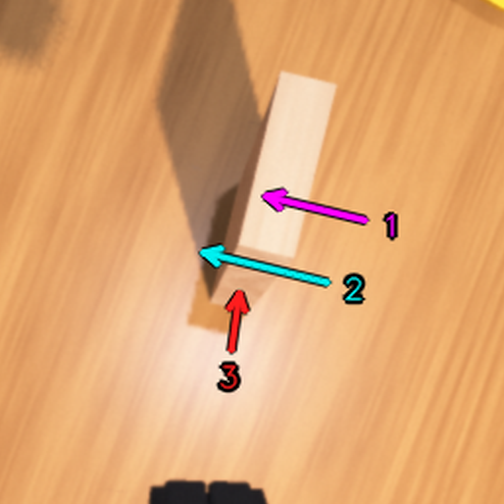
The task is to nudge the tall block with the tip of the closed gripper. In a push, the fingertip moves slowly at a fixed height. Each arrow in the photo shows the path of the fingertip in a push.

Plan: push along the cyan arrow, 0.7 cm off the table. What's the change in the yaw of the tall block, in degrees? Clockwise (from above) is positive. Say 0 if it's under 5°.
67
